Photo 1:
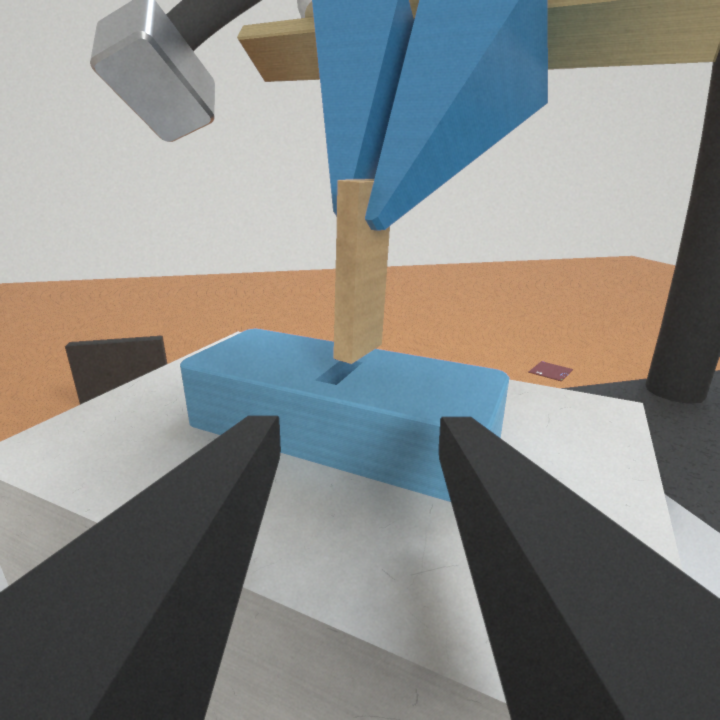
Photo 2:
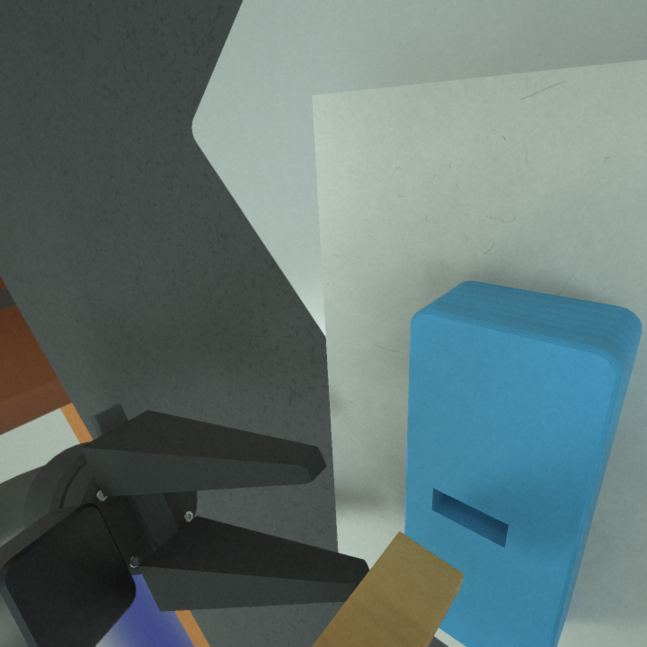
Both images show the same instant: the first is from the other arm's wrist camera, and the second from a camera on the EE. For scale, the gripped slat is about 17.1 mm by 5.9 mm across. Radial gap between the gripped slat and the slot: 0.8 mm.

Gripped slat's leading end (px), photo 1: [358, 351]
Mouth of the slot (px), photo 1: [339, 370]
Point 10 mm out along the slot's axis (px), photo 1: [339, 340]
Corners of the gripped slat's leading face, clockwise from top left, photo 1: [333, 359], [364, 340], [381, 345], [351, 364]
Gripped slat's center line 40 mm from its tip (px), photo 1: [365, 204]
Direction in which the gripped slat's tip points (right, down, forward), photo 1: [-0.04, 0.91, 0.41]
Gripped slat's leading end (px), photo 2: [429, 558]
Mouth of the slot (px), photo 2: [467, 516]
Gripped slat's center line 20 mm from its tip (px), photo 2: [383, 628]
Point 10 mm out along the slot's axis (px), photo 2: [449, 545]
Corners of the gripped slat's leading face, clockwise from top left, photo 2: [399, 530], [464, 573], [460, 588], [397, 545]
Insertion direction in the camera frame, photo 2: [0.64, -0.35, 0.68]
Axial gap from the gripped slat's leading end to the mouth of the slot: 9.5 mm
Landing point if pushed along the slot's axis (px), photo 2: [447, 532]
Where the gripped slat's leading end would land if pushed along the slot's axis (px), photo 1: [358, 382]

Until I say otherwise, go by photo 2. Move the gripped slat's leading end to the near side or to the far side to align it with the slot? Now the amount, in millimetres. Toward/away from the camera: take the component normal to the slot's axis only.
Near side, 9.6 mm

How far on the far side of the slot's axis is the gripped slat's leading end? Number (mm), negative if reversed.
9.6

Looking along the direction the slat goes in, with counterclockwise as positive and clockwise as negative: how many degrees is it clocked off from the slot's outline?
-6°

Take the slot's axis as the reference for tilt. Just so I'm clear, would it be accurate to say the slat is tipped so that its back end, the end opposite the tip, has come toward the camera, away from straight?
No

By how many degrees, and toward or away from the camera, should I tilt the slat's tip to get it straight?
2 degrees, away from the camera.

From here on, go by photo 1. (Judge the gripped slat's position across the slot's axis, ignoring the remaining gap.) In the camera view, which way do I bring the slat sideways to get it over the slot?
To the left

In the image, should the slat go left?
Yes

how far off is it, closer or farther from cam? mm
closer, 8.1 mm

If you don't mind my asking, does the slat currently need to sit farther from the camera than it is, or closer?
farther
